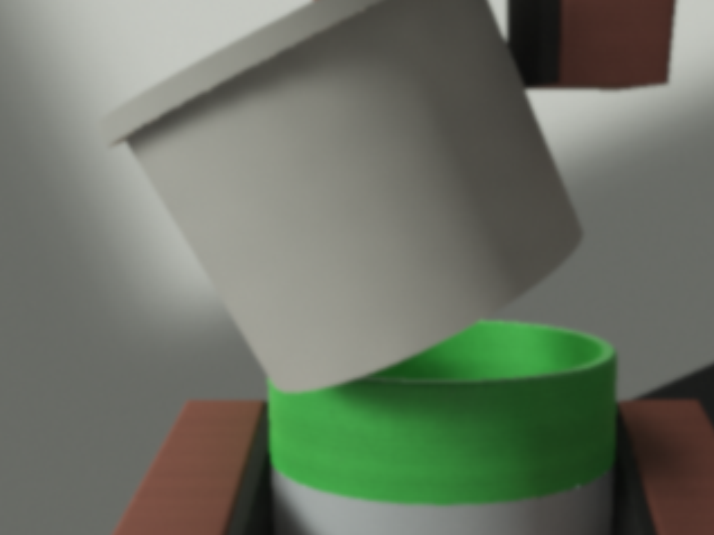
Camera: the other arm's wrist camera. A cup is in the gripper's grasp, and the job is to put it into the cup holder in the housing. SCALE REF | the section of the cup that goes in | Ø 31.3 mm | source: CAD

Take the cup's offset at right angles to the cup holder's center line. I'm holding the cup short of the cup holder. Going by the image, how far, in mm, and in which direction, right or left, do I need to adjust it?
1.7 mm, right
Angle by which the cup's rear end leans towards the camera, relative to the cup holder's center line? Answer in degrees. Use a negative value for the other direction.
5.4
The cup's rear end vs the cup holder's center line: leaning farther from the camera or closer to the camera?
closer
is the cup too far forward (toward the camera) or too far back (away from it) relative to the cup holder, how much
too far forward, 16.8 mm
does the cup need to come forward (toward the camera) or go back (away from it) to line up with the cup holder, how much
back, 16.8 mm
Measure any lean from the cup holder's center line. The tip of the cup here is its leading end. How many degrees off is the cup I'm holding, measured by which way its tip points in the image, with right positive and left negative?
26.0°
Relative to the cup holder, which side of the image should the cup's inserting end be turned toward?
Left
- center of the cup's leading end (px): (425, 303)
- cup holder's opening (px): (442, 346)
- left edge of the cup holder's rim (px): (283, 346)
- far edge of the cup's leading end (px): (420, 270)
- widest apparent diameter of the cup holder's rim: 322 px
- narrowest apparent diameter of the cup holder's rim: 59 px
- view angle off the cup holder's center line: 79.6°
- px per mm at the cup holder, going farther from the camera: 1.7
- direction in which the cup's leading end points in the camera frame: [0.44, 0.86, 0.27]
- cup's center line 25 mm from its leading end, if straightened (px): (424, 17)
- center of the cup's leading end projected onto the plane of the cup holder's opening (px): (425, 379)
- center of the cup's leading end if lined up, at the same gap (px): (442, 280)
